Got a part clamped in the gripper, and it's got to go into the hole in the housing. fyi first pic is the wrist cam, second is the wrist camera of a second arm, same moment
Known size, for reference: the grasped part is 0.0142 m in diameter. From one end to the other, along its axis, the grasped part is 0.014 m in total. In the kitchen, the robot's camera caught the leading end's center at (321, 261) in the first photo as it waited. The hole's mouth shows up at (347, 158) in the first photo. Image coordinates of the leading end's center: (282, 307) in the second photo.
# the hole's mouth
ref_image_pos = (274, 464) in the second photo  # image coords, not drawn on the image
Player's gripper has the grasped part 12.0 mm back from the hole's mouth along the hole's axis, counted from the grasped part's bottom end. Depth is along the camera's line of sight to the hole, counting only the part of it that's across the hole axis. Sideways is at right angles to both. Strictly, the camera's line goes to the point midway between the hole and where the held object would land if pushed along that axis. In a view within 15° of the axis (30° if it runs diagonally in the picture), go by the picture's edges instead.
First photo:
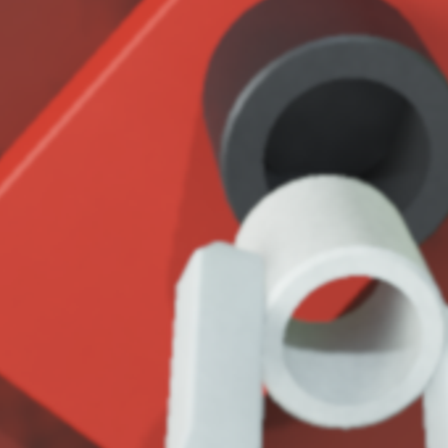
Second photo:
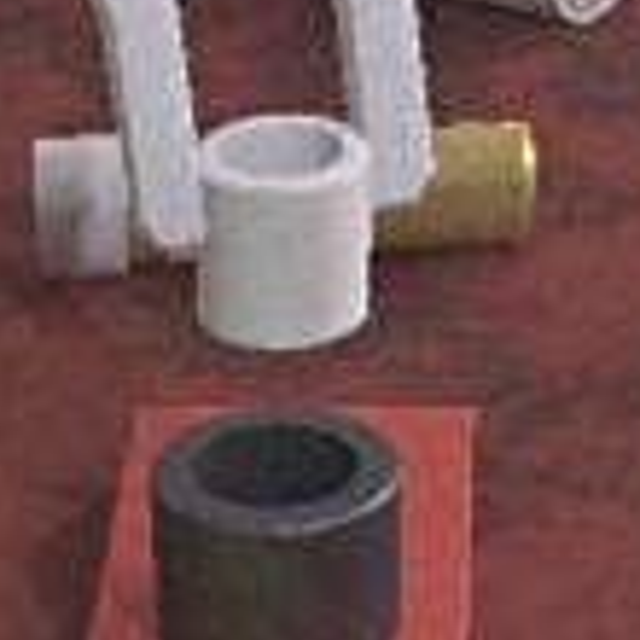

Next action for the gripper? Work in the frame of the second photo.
Move the part 1 mm to the left and 5 mm toward the viewer. Then guide it straight in.
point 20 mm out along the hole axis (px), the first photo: (391, 256)
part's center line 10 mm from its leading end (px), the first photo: (343, 315)
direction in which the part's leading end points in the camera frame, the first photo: [-0.18, -0.23, 0.96]
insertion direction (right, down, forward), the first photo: [-0.17, -0.24, 0.96]
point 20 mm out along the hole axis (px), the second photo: (270, 249)
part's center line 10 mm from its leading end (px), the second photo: (281, 197)
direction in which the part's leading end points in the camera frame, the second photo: [0.09, 0.77, 0.63]
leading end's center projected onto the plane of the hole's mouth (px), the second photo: (284, 433)
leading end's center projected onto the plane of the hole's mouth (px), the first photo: (299, 201)
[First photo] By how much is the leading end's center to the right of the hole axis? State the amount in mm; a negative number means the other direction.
-5
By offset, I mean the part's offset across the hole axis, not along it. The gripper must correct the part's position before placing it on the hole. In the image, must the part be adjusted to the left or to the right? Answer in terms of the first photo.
To the right
